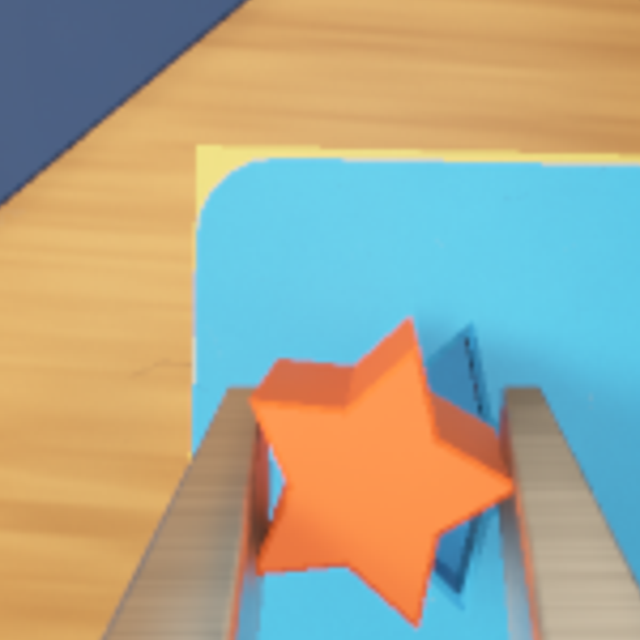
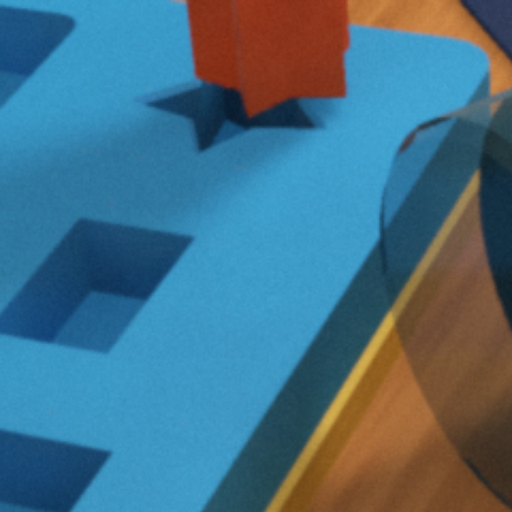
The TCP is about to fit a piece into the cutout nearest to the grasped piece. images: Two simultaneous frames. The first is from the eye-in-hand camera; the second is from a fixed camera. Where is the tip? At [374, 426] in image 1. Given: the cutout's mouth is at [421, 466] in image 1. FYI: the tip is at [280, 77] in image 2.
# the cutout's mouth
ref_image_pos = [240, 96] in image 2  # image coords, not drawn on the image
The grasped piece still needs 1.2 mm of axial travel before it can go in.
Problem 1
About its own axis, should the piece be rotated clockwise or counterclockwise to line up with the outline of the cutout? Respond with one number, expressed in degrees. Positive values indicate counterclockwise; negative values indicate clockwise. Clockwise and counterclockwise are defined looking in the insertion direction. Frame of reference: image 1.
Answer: -1
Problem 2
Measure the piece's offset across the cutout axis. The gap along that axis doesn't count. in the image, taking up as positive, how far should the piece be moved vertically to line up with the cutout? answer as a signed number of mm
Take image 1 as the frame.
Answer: -4.9 mm
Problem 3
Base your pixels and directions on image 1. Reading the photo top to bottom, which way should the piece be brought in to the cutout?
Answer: Toward the bottom
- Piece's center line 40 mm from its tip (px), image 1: [371, 479]
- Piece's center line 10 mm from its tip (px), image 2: [275, 22]
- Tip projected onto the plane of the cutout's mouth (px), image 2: [280, 83]
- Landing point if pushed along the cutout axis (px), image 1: [374, 425]
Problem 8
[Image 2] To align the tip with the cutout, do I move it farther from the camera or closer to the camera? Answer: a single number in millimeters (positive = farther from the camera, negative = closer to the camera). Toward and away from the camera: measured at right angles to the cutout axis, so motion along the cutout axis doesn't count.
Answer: -3.2
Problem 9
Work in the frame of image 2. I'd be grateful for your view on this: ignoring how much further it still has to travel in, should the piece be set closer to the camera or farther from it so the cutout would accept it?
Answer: closer
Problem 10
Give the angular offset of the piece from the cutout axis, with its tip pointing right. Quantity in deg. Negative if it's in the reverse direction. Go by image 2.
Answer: 0
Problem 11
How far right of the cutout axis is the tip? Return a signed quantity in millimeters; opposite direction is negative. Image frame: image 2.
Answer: 6.8
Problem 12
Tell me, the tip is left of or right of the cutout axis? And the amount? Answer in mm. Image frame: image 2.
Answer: Right, 6.8 mm
